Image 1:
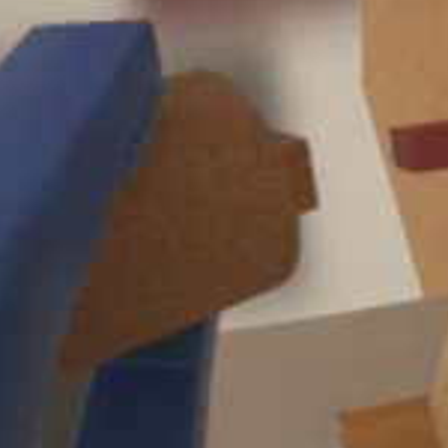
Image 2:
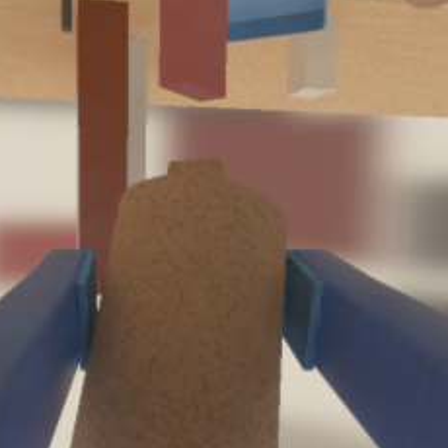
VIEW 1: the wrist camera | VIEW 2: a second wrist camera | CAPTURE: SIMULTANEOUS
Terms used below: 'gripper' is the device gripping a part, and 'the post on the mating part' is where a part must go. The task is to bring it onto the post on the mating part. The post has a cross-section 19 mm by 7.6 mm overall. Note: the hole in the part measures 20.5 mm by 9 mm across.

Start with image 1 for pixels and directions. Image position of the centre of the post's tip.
(401, 149)
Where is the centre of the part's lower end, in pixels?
(277, 162)
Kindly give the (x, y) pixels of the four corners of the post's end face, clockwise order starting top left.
(388, 128), (409, 129), (415, 174), (394, 167)
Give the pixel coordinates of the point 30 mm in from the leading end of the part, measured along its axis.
(130, 213)
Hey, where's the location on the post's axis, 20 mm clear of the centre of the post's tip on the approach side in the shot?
(290, 166)
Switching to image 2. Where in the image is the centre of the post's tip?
(193, 92)
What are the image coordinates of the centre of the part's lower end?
(205, 184)
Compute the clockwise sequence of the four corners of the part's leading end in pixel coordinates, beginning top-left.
(167, 160), (221, 157), (239, 206), (193, 207)
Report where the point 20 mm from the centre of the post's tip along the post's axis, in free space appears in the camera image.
(192, 176)
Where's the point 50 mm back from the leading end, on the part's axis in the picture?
(181, 384)
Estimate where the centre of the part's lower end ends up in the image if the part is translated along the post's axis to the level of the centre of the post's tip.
(207, 99)
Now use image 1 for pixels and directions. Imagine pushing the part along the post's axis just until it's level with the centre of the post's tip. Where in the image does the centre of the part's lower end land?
(392, 145)
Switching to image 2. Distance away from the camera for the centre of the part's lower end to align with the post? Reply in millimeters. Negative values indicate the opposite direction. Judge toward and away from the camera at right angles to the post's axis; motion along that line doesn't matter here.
-7
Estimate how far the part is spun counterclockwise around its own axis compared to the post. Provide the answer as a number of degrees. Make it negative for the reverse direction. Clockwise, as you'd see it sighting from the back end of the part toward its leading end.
-13
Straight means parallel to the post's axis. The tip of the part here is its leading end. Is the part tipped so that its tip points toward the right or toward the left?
Its tip points toward the right.
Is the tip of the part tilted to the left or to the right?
The tip is tilted to the right.
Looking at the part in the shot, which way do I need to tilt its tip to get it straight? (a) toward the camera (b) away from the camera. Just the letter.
a
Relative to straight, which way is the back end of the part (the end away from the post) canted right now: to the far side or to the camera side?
Camera side
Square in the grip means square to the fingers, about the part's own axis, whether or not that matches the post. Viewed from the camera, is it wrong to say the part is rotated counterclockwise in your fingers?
No
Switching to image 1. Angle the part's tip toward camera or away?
toward
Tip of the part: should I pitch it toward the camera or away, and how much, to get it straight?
Toward, 27°
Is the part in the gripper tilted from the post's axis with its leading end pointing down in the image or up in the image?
up
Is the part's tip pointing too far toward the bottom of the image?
No
